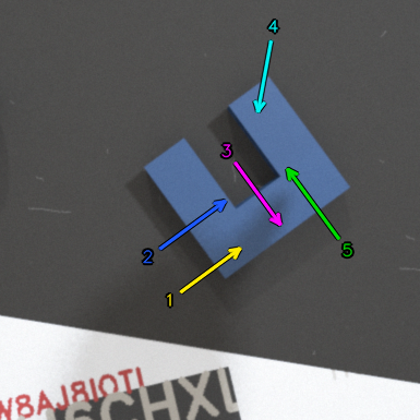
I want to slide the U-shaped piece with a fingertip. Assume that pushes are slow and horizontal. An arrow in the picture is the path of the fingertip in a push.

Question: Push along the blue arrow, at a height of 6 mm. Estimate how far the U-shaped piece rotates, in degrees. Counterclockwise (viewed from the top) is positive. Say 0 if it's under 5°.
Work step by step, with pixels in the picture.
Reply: The push goes from (160, 248) to (224, 201).
In the picture, it goes mostly right.
The center of mass is at (249, 183).
The push's line passes through the center of mass.
Pushing right, through the center of mass, slides it with almost no turn.
Answer: 0
